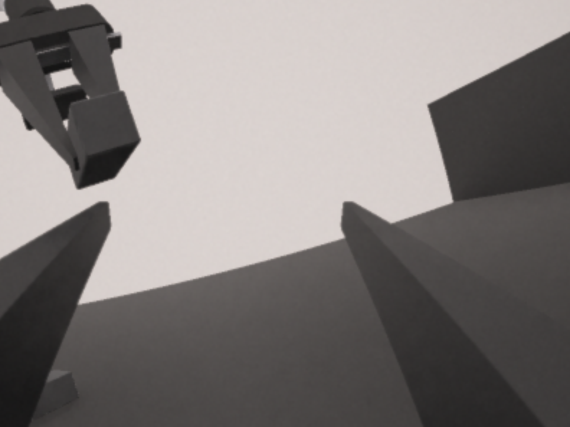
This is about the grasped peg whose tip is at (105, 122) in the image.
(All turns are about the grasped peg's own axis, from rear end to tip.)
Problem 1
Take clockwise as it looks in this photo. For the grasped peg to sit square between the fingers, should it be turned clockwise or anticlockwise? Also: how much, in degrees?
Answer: Anticlockwise, 1°
